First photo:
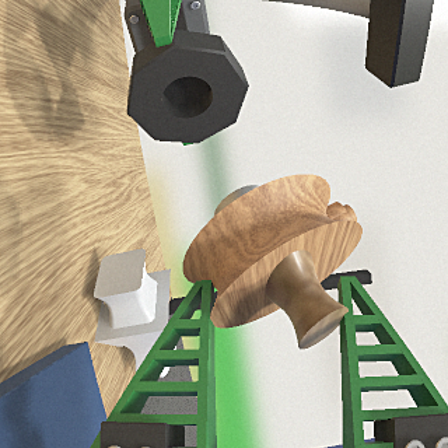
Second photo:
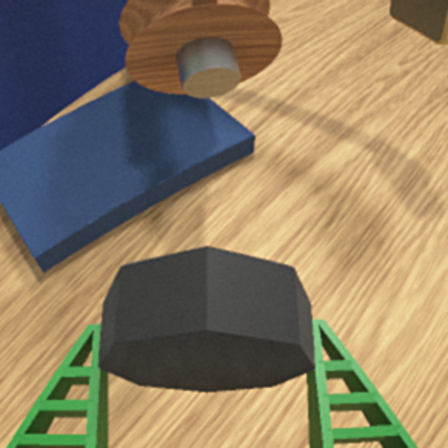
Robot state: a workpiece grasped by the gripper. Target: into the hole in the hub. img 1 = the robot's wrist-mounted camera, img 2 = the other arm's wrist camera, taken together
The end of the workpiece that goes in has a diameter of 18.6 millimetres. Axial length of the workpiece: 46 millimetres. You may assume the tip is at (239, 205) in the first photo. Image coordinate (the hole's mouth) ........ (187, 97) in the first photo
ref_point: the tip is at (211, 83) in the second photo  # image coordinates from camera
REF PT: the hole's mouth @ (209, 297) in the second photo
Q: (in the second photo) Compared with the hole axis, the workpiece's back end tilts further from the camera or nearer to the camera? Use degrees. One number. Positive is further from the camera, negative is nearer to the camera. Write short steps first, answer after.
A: Tip at (211, 83)
30 mm back along its center line: (194, 14)
If it were straight, that would be at (211, 33)
The difference has a component of 22.3 px nearer to the camera
At about 2.31 px/mm, that's 22.3 / 2.31 = 9.7 mm
Its back end leans asin(9.7 / 30) = 19° that way, so its tip points further from the camera
=> -19
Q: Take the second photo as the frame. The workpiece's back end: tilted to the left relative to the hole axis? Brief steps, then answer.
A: Tip at (211, 83)
30 mm back along its center line: (194, 14)
If it were straight, that would be at (211, 33)
The difference has a component of 15.6 px to the left
At about 2.97 px/mm, that's 15.6 / 2.97 = 5.3 mm
Its back end leans asin(5.3 / 30) = 10° that way, so its tip points to the right
=> Yes
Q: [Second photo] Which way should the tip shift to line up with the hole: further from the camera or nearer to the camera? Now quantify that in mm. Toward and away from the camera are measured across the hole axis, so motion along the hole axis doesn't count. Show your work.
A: The second photo: tip at (211, 83), hole at (209, 297)
The first photo: tip at (239, 205), hole at (187, 97)
Let g be the gap along the axis, d the offset away from the second photo's camera, and s the offset to the right in the second photo
s ≈ 0.9 mm
In the second photo it looks 66.8 mm out along the axis: 0.91 g - 0.41 d = 66.8
In the first photo it looks 10.7 mm across the axis (right is positive): -1.0 d - 0.06 s = 10.7
Solving: g = 68.6 mm, d = -10.8 mm
=> Further, 10.8 mm
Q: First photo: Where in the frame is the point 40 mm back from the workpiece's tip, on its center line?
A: (311, 313)
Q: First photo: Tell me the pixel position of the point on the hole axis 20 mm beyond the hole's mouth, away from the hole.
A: (191, 124)
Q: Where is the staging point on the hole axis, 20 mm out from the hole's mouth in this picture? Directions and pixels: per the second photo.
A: (209, 229)
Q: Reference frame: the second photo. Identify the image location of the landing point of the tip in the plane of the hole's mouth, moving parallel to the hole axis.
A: (213, 278)
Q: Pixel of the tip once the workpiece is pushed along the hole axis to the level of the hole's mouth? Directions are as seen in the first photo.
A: (212, 91)
